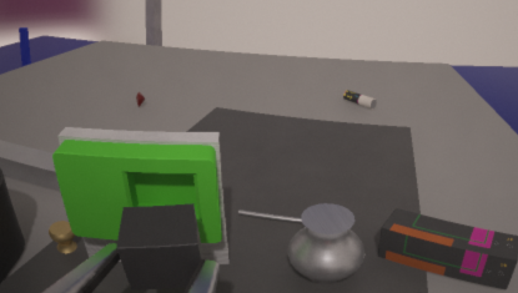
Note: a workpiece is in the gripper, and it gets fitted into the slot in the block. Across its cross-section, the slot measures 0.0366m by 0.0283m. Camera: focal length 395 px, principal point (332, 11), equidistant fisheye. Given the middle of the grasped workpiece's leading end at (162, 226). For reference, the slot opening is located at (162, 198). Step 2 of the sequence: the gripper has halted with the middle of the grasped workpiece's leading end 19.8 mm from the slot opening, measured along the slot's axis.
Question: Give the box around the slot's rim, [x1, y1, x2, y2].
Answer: [125, 174, 198, 219]
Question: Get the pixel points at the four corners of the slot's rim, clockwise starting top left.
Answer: (125, 174), (193, 176), (198, 219), (134, 217)
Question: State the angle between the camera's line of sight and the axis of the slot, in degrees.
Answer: 35 deg
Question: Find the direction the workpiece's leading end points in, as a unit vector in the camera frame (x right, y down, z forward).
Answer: [-0.35, -0.12, 0.93]
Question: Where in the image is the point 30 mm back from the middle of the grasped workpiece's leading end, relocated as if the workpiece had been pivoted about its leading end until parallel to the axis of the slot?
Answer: (156, 266)
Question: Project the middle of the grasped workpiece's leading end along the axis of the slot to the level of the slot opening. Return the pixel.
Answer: (167, 204)
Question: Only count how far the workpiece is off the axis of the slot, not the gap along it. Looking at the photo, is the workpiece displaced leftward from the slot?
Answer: No
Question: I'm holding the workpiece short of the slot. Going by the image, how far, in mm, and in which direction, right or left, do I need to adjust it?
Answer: 3.2 mm, left
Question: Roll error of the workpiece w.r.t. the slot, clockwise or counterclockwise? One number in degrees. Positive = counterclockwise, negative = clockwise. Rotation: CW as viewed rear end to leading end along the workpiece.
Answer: 2
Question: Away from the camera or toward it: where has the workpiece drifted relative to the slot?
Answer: Away from it
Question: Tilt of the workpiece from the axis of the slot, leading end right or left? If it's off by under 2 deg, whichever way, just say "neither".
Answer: left
